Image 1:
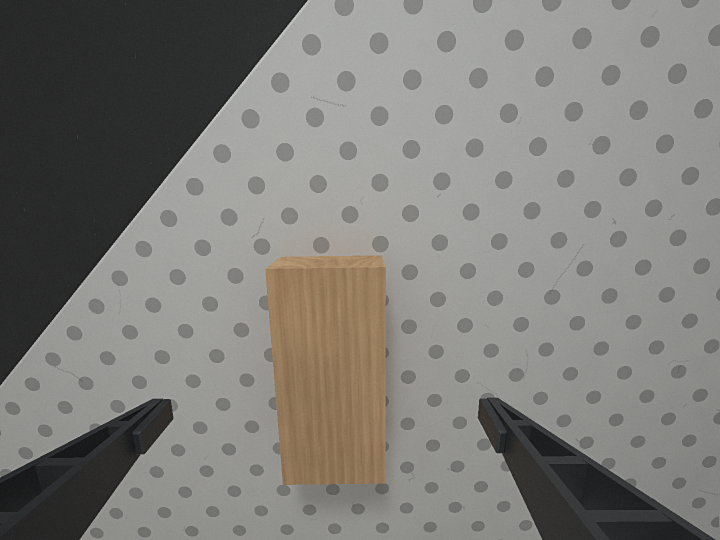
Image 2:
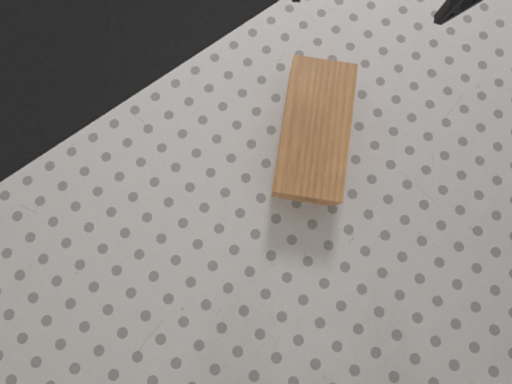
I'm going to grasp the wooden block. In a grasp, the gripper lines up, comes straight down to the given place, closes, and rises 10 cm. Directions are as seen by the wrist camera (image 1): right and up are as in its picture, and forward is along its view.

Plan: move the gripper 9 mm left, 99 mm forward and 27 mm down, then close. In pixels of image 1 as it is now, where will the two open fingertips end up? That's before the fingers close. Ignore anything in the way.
(252, 383) and (403, 383)

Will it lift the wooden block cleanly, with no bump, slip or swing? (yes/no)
yes

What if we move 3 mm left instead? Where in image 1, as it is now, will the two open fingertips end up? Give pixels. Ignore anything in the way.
(161, 408) and (466, 407)

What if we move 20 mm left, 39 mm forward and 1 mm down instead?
(178, 370) and (395, 369)
